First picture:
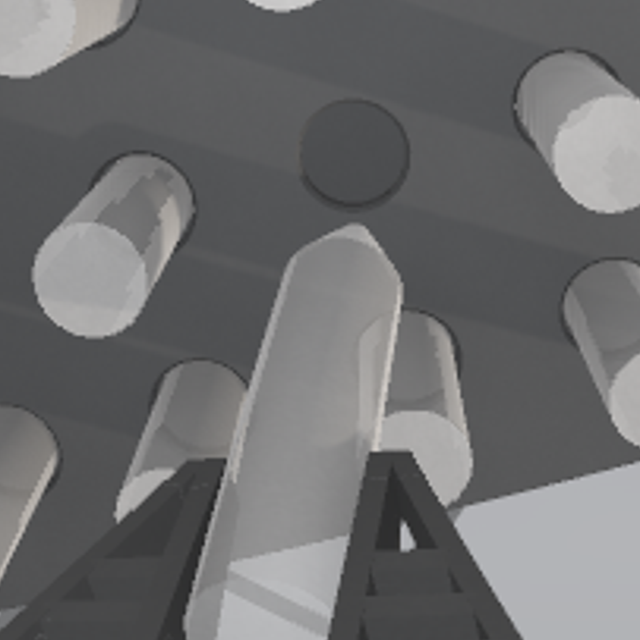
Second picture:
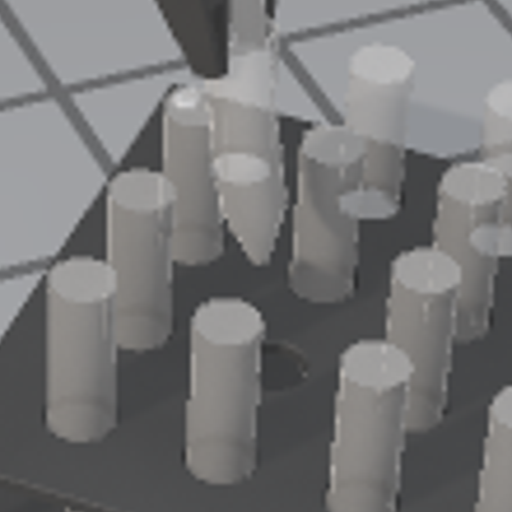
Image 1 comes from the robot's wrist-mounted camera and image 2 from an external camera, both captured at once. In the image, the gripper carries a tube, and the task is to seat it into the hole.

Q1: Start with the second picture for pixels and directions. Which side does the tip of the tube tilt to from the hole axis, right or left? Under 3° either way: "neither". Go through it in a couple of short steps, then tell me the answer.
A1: Tip at (259, 260)
50 mm back along its center line: (231, 18)
If it were straight, that would be at (274, 49)
The difference has a component of 44.9 px left
At about 5.41 px/mm, that's 44.9 / 5.41 = 8.3 mm
Its tail end leans asin(8.3 / 50) = 10° that way, so its tip points right
Answer: right

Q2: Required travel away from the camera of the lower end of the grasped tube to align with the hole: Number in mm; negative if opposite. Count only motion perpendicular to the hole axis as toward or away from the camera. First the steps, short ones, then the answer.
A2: Tip at (259, 260), hole at (272, 365)
Gap along the axis ≈ 25.2 mm
Pushed straight in, it lands at (252, 358)
Its miss has a component of 5.5 px away from the camera
Scale that way ≈ 3.32 px/mm
Offset = 5.5 / 3.32 = 1.7 mm
Answer: -1.7

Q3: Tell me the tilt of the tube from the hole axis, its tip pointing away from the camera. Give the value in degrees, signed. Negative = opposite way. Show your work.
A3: Tip at (259, 260)
50 mm back along its center line: (231, 18)
If it were straight, that would be at (274, 49)
The difference has a component of 37.5 px away from the camera
At about 3.21 px/mm, that's 37.5 / 3.21 = 11.7 mm
Its tail end leans asin(11.7 / 50) = 14° that way, so its tip points towards the camera
Answer: -14
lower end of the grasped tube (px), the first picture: (355, 235)
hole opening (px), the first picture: (352, 156)
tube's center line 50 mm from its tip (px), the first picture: (288, 531)
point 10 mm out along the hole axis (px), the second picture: (275, 327)
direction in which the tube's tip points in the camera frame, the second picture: [0.10, 0.84, 0.53]
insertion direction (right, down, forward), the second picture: [-0.06, 0.69, 0.72]
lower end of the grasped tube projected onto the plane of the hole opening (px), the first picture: (358, 188)

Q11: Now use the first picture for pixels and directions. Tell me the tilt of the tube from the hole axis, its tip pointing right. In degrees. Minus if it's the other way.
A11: 7

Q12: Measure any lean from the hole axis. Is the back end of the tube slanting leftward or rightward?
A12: It slants leftward.
